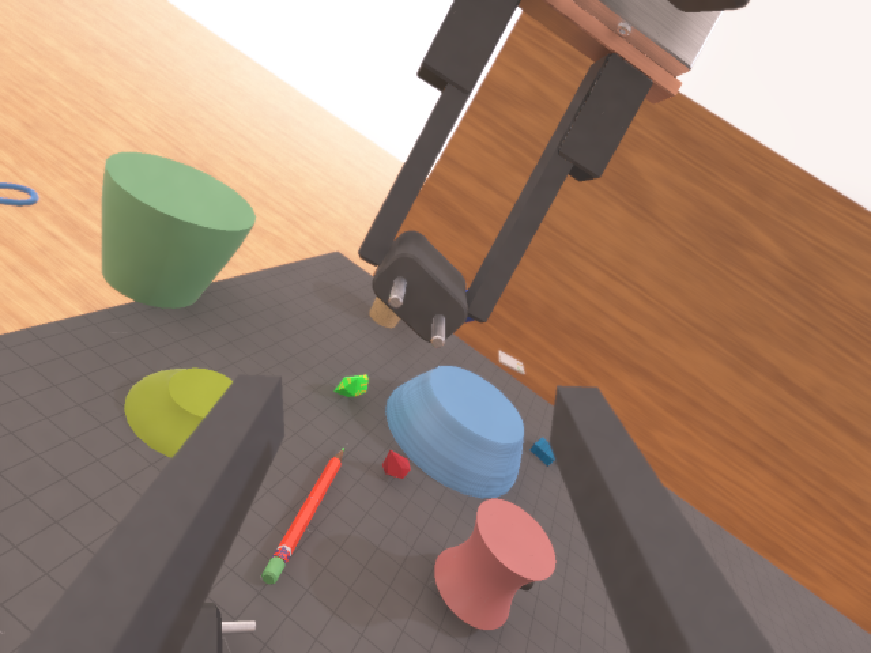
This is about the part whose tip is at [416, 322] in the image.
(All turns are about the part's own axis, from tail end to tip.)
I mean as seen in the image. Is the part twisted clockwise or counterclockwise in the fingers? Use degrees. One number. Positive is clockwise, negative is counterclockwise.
16
